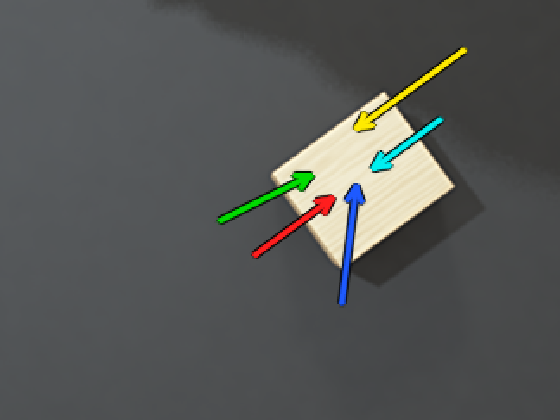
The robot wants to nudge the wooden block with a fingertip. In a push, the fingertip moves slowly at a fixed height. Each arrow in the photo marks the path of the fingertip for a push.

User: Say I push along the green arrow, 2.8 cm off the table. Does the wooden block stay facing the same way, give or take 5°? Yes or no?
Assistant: No
